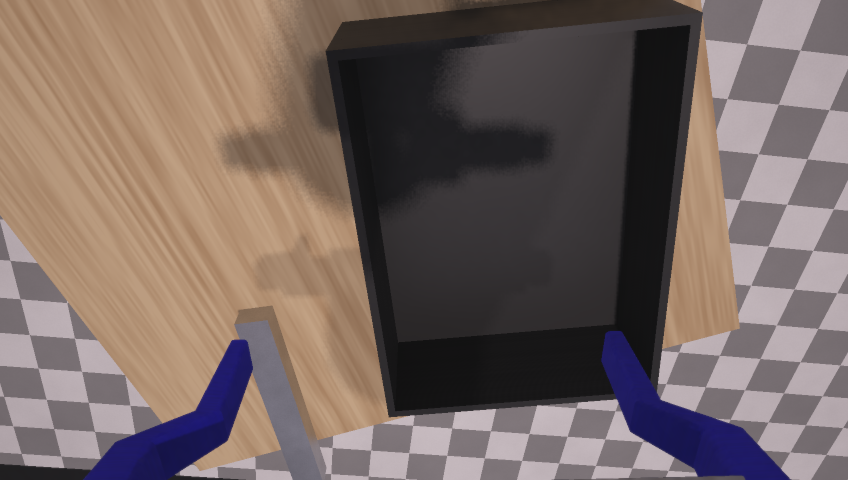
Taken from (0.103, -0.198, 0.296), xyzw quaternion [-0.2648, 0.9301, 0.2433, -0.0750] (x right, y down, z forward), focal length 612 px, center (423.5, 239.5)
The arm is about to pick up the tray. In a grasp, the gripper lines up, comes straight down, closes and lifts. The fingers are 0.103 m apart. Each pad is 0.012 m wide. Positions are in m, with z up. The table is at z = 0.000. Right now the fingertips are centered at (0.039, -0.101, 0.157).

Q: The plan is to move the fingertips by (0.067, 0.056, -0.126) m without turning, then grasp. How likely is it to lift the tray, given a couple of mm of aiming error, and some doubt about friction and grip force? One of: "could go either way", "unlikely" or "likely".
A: unlikely

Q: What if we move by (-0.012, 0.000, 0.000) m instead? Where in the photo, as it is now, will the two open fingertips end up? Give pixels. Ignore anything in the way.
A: (288, 372) and (635, 364)

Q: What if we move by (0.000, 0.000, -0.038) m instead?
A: (276, 283) and (574, 276)

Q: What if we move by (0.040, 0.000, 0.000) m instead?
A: (114, 295) and (490, 287)
